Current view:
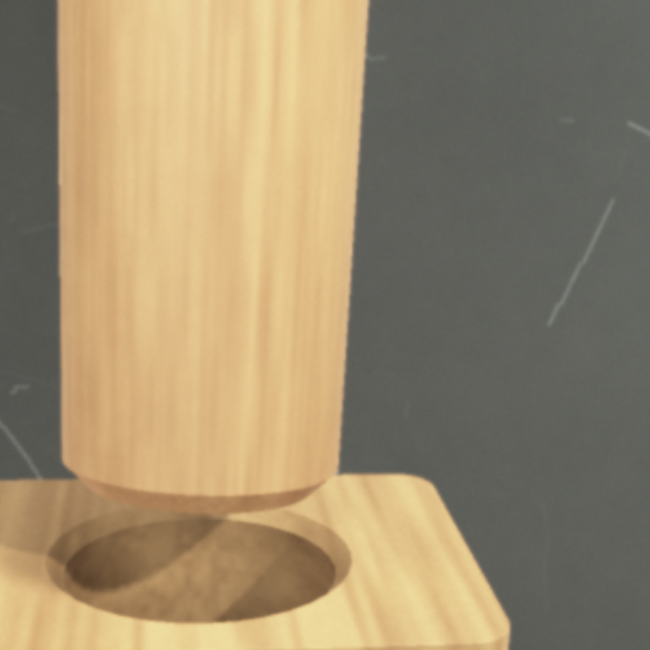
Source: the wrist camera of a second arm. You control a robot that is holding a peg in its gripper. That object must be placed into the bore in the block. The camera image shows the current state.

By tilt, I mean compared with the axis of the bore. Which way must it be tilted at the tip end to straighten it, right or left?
right

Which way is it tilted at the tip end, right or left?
left

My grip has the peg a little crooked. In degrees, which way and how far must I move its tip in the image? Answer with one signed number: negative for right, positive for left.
-2.3°

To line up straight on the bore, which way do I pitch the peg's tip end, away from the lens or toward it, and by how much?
Away from the lens, 6.1°

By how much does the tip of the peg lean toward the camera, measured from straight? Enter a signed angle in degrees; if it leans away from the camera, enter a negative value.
6.1°

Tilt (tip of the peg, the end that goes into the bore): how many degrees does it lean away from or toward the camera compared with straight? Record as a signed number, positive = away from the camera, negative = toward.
-6.1°
